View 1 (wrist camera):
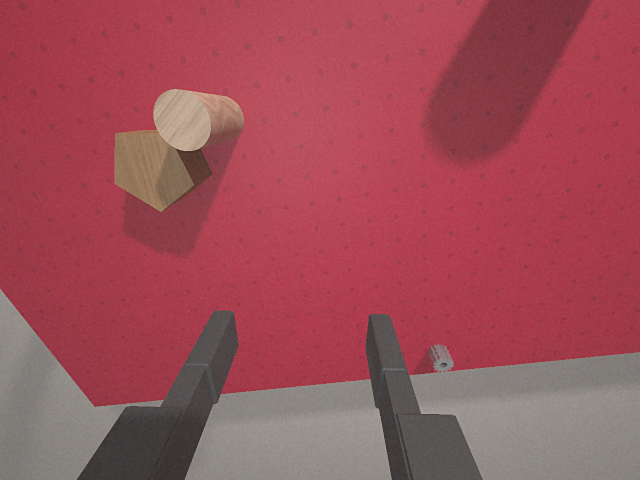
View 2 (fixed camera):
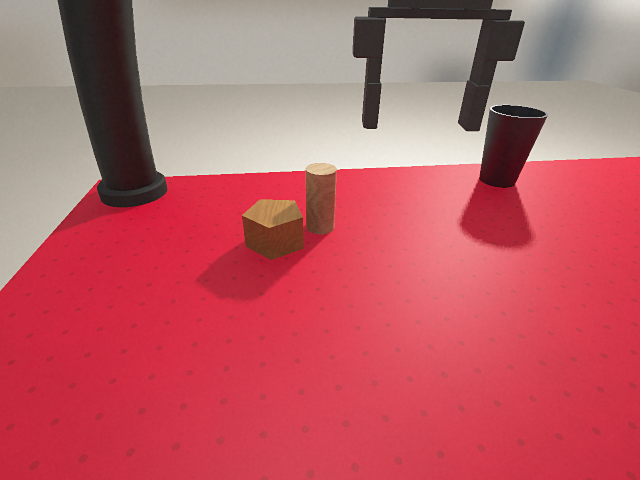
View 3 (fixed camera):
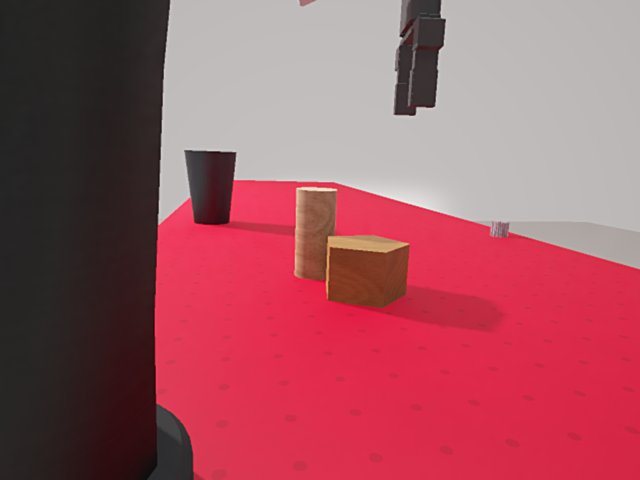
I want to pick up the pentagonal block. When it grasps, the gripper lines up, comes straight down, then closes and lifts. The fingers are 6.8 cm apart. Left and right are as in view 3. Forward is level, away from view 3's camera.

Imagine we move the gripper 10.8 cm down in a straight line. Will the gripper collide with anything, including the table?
No
